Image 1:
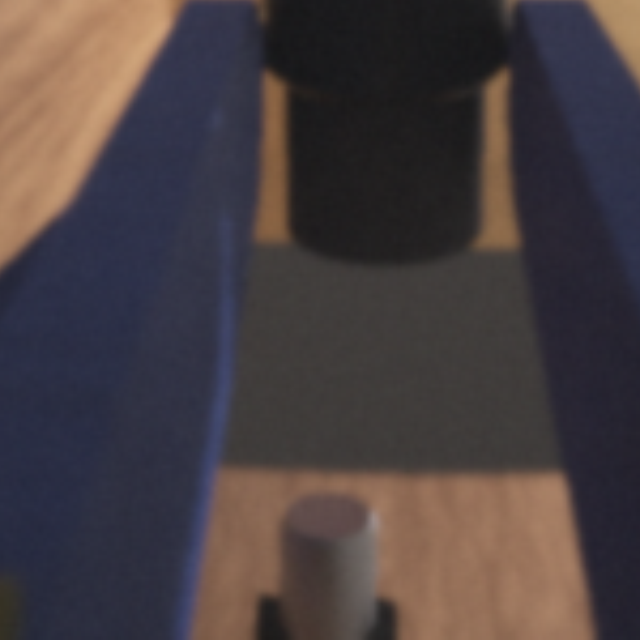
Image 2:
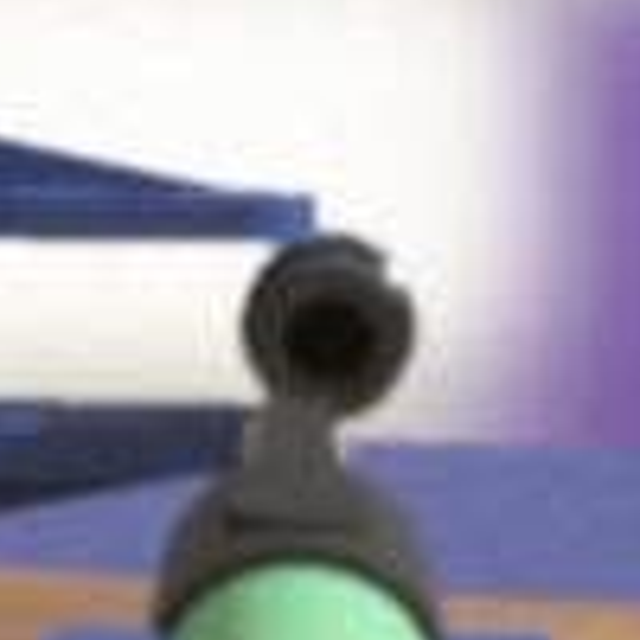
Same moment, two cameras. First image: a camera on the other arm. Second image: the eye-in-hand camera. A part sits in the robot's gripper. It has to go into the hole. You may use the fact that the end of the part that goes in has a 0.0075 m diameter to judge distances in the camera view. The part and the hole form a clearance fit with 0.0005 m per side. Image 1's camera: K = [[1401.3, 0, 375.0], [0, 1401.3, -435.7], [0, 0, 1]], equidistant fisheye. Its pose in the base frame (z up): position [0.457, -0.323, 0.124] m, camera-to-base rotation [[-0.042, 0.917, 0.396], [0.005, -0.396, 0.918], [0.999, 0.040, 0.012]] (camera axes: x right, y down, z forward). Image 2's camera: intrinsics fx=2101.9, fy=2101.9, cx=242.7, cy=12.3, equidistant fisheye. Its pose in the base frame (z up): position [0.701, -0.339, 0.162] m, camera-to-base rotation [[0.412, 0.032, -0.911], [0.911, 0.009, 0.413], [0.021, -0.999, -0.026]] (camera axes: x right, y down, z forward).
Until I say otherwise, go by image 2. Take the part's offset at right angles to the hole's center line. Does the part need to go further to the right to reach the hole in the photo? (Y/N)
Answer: Y
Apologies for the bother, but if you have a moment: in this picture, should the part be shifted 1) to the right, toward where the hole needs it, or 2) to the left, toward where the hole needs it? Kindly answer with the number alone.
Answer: 1
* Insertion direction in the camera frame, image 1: [0.00, -1.00, 0.06]
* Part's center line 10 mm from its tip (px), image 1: (327, 608)
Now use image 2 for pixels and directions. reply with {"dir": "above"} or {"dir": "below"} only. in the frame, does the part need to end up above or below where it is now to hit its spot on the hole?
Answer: {"dir": "above"}
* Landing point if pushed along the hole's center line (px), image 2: (298, 392)
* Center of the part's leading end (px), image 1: (329, 514)
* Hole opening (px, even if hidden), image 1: (385, 225)
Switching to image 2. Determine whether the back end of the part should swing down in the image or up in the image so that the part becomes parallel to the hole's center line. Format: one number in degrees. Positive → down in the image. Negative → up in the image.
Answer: -2
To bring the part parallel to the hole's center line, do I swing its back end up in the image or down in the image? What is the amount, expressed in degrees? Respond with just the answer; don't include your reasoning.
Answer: Up, 2 degrees
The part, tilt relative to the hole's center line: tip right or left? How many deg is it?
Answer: Left, 1 degree
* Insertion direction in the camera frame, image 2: [0.04, 0.01, 1.00]
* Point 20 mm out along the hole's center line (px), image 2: (327, 382)
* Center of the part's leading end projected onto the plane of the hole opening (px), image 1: (325, 240)
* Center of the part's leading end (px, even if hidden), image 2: (293, 443)
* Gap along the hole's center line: 24 mm
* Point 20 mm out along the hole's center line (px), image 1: (384, 452)
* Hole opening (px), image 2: (328, 345)
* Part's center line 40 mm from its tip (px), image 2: (294, 592)
